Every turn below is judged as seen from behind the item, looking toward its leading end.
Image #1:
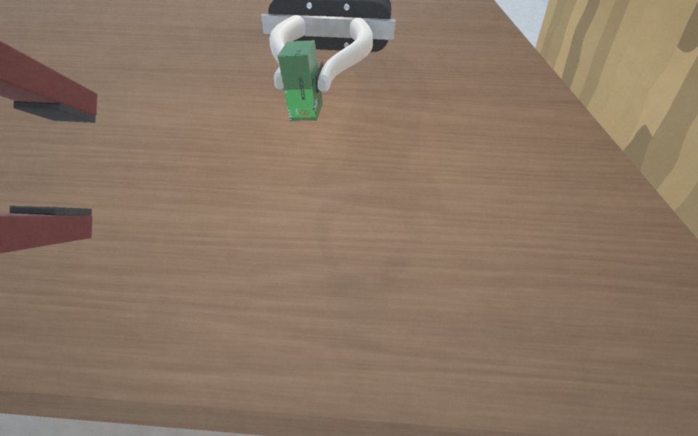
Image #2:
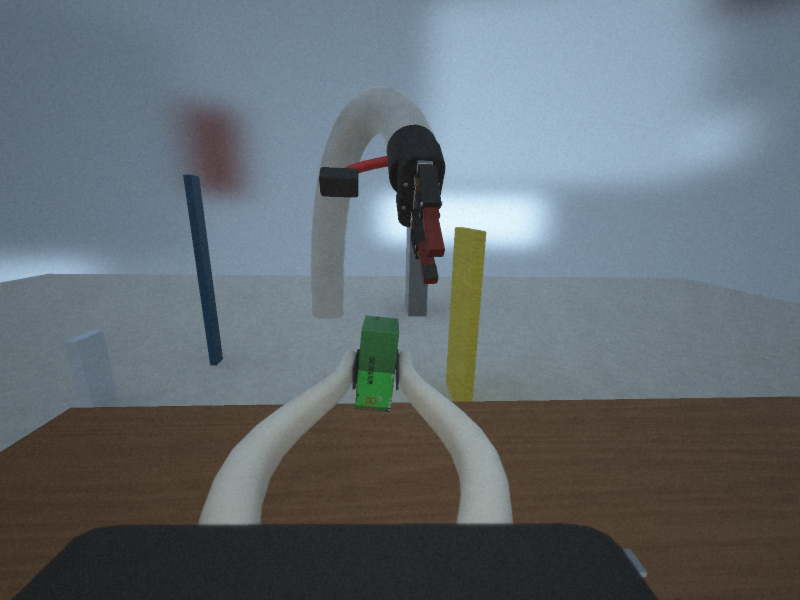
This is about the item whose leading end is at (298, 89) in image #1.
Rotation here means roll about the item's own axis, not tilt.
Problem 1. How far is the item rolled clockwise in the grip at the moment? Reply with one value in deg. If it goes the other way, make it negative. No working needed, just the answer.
5.1

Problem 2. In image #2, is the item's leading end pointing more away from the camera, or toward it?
away
